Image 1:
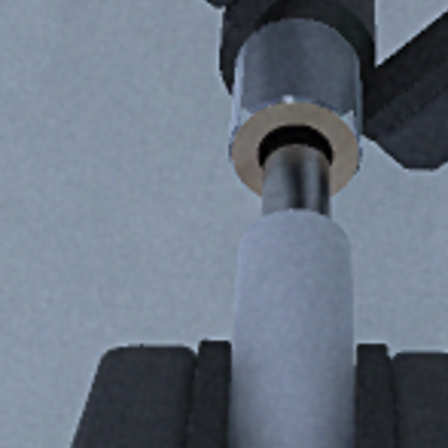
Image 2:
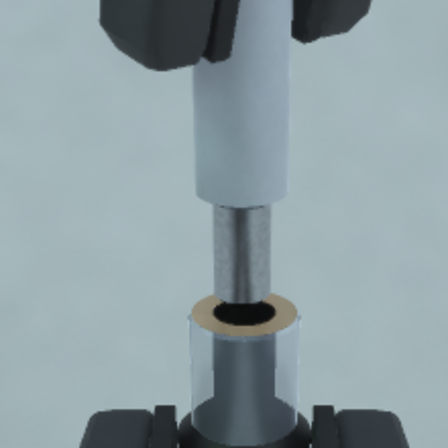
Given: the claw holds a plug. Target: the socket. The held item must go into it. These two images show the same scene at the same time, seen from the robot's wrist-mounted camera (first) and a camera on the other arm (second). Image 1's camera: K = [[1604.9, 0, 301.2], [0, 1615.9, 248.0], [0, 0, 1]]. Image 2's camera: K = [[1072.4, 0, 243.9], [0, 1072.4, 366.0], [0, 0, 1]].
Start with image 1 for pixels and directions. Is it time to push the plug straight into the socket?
Yes. It's lined up and straight, so guide it straight in.

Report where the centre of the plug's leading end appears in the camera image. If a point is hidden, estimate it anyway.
x=297, y=166

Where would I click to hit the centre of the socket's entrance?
x=295, y=154

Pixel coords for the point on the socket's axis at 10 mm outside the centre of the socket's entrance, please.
x=293, y=232

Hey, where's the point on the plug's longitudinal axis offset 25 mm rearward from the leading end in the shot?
x=292, y=385

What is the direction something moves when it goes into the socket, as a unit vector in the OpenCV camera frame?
[0.01, -0.64, 0.77]

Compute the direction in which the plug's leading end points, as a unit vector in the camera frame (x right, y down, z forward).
[0.01, -0.64, 0.77]

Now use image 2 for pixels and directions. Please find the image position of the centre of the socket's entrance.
x=244, y=312

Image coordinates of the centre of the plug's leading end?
x=242, y=299

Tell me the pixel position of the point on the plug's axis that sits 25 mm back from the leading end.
x=241, y=35

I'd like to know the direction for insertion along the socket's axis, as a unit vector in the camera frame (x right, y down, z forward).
[0.00, 0.88, 0.48]

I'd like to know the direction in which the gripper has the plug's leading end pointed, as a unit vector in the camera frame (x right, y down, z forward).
[0.00, 0.88, 0.48]

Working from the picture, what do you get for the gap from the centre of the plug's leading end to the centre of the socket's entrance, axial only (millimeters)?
1.4 mm

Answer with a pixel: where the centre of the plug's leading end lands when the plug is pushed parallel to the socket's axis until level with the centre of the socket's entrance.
x=242, y=312

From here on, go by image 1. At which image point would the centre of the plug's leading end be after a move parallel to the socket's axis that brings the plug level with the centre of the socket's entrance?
x=297, y=155
